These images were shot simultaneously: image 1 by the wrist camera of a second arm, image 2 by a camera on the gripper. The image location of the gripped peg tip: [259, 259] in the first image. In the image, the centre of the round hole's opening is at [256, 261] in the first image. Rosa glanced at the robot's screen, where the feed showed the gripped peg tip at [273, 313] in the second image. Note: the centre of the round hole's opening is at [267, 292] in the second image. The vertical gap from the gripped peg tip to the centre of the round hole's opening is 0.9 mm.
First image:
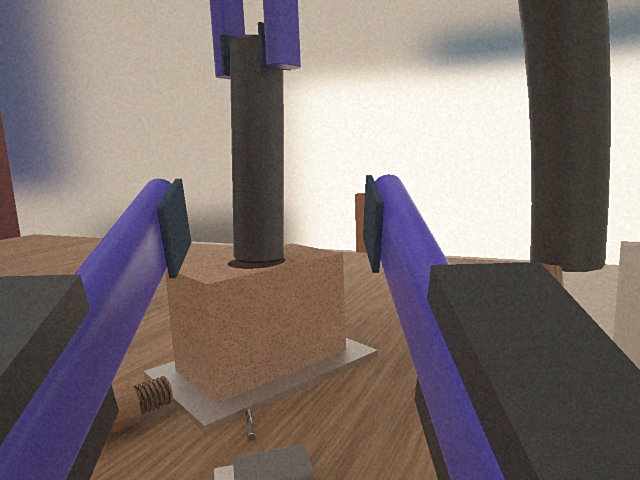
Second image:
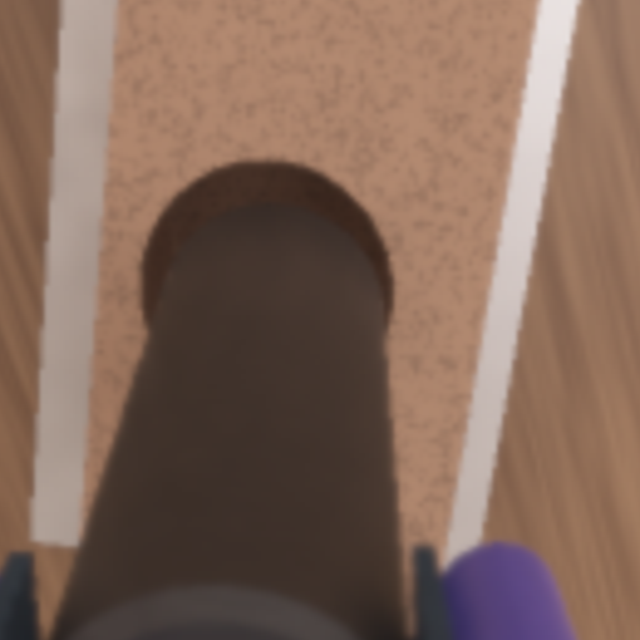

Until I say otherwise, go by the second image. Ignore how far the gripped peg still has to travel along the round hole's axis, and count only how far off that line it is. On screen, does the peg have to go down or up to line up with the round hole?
Up
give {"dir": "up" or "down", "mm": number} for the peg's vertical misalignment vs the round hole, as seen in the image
{"dir": "down", "mm": 3}
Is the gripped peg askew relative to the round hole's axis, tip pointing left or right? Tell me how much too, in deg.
1° right
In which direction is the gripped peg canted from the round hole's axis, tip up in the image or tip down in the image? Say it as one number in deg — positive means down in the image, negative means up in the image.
-3
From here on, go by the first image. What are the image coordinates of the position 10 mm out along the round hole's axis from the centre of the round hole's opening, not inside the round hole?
[255, 245]
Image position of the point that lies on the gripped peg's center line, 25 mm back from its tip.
[258, 219]
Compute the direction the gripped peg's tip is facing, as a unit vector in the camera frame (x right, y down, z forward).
[-0.01, 0.99, 0.15]
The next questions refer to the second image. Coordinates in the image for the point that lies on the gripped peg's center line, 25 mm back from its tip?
[266, 368]
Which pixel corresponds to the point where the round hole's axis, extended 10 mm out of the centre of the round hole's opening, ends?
[265, 308]
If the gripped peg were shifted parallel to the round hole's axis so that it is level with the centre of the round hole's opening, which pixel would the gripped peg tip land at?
[273, 312]
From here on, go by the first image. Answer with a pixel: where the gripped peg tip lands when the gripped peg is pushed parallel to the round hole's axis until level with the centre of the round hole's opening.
[259, 260]
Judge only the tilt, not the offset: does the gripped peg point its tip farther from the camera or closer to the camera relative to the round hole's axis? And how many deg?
1° closer
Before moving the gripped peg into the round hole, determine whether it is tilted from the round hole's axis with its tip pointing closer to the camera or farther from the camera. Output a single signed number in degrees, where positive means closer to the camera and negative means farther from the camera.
1
